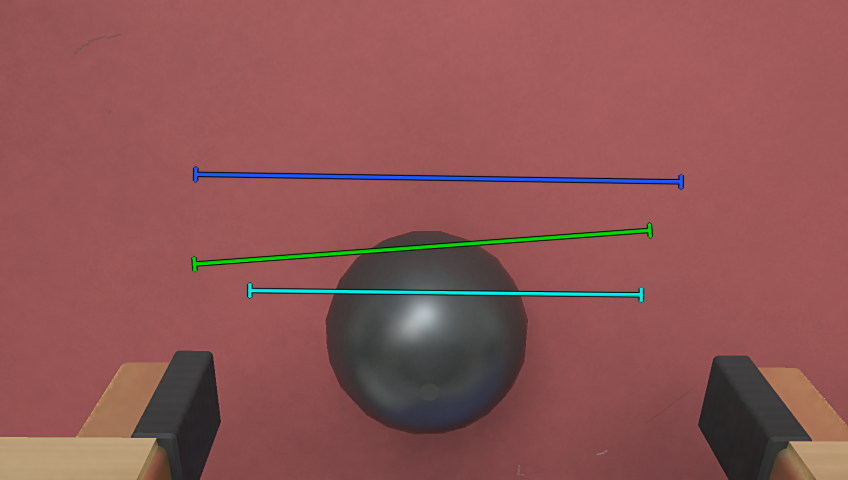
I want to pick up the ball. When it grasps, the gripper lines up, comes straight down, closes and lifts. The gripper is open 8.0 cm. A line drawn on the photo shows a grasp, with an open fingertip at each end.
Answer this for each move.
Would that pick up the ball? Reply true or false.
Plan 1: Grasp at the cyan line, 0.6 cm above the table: true
